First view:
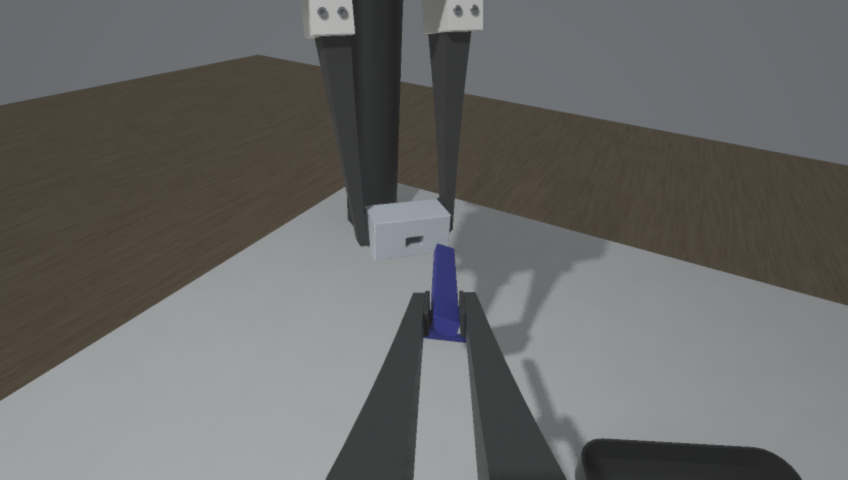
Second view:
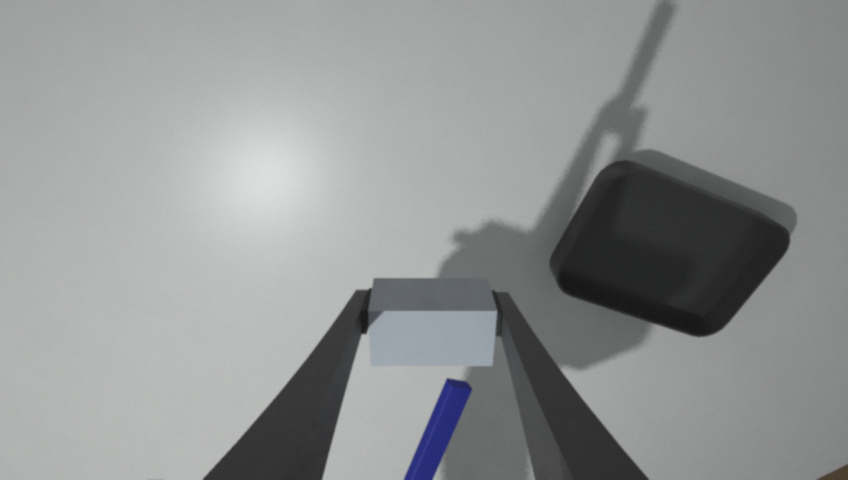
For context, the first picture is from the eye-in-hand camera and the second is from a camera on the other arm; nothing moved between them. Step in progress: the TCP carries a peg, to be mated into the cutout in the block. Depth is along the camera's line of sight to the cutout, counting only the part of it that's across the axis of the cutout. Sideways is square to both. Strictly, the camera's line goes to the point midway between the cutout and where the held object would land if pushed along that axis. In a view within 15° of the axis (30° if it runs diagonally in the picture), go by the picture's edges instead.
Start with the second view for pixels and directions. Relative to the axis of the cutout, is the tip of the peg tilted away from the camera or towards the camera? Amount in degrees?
15° away

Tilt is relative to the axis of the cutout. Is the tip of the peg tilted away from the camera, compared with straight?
Yes

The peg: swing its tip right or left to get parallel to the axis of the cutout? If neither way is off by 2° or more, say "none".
Left

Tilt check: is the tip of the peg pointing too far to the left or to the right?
right

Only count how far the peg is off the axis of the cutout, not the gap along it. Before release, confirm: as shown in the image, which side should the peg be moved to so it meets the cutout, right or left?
Left

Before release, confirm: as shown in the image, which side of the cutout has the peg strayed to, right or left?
Right

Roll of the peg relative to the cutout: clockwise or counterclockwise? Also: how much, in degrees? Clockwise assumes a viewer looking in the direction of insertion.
17° clockwise

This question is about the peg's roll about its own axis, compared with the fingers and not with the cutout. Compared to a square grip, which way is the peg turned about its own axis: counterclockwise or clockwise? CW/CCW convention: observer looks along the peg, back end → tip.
Clockwise

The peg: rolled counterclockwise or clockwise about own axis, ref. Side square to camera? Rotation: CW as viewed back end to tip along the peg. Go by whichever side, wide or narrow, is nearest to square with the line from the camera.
Clockwise
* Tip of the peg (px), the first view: (444, 250)
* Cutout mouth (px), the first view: (414, 241)
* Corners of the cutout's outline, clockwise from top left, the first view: (405, 237), (423, 235), (423, 245), (405, 248)
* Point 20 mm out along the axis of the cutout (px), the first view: (427, 261)
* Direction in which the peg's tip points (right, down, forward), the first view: [0.03, -0.28, 0.96]
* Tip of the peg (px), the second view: (459, 383)
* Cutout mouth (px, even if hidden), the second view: (433, 343)
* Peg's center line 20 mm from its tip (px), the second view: (439, 430)
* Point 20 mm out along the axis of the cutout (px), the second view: (431, 388)
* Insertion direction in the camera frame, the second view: [0.02, -0.92, -0.40]
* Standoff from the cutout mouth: 1.59 cm
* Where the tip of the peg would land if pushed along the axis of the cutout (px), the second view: (461, 347)
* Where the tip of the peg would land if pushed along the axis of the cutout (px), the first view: (433, 235)

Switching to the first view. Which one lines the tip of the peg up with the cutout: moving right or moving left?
Left

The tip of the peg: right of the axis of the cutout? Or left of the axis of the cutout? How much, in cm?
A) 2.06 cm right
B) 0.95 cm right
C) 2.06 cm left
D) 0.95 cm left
B
